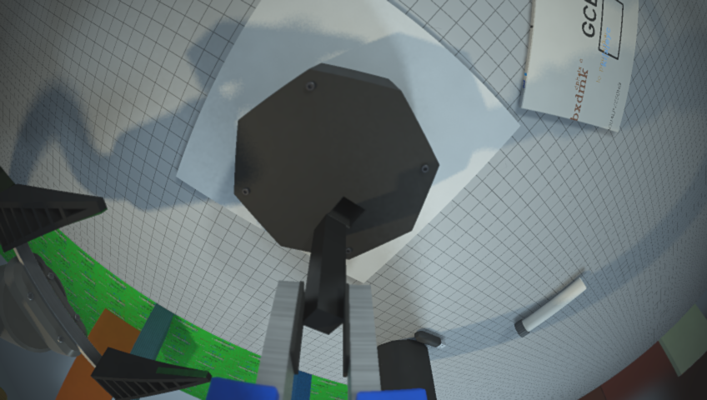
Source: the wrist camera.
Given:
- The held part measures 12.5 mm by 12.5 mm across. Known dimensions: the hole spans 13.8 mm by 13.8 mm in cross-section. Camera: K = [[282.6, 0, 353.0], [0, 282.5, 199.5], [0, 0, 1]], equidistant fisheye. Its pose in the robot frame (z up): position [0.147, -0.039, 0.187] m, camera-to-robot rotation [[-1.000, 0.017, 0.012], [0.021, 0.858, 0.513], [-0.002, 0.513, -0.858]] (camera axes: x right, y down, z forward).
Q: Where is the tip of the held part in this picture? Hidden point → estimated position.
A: [329, 227]
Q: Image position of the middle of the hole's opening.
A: [346, 212]
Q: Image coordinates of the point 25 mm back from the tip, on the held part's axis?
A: [327, 257]
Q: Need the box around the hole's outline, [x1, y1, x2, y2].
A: [328, 197, 365, 227]
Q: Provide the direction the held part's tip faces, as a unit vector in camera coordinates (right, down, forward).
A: [-0.03, -0.49, 0.87]
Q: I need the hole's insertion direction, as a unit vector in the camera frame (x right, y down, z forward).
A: [0.00, -0.51, 0.86]
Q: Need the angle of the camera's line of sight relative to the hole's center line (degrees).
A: 34
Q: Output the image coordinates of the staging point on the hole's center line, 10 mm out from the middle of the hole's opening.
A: [346, 224]
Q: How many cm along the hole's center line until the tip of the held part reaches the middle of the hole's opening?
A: 0.04 cm
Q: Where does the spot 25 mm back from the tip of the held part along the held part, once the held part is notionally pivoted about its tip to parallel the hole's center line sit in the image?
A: [326, 258]
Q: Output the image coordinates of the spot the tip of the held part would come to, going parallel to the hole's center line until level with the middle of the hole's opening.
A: [329, 226]
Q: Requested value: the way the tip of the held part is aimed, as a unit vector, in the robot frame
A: [0.03, 0.03, -1.00]
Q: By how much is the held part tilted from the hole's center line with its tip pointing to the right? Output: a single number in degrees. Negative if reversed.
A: -1
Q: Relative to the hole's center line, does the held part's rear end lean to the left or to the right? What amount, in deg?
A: 1° right
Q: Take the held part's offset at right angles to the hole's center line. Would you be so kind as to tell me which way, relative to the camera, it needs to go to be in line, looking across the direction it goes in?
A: Toward the camera
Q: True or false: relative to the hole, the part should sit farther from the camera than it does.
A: False
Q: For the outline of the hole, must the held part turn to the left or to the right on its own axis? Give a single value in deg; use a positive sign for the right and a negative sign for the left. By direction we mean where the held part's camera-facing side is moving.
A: 1
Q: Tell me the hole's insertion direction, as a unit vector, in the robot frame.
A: [0.00, 0.00, -1.00]
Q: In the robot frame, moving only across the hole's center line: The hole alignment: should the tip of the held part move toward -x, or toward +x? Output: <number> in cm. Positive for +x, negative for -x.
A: -0.95
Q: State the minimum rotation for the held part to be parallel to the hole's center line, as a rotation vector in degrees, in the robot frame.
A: [-2, 2, 0]
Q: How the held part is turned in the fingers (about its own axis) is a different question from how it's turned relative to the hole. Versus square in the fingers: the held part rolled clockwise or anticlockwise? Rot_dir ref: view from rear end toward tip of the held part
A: clockwise
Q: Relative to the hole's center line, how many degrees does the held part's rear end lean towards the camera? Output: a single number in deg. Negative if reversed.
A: 2
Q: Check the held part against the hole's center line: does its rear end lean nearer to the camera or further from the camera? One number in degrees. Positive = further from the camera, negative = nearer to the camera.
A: -2
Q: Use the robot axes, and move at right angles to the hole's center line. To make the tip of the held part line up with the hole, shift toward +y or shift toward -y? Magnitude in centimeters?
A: 0.90 cm -y
